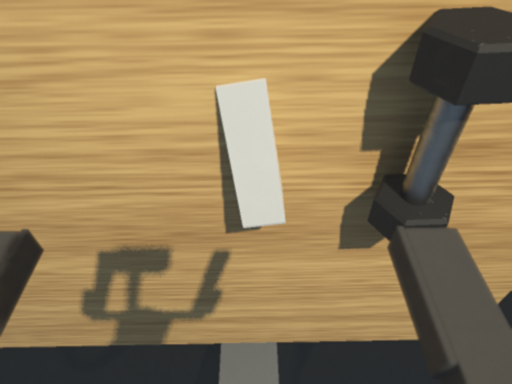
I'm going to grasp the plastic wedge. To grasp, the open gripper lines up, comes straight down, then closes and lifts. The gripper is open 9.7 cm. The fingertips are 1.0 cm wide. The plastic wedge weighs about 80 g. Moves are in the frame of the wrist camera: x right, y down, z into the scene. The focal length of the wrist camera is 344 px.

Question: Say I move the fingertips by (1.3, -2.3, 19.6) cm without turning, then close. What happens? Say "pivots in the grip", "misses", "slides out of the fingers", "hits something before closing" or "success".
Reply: success

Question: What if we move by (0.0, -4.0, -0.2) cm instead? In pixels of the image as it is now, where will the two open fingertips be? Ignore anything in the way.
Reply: (33, 90) and (393, 90)

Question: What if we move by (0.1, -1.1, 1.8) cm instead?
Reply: (74, 198) and (372, 197)

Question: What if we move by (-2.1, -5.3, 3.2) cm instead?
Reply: (34, 83) and (299, 82)

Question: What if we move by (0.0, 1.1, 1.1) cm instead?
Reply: (60, 269) and (377, 267)
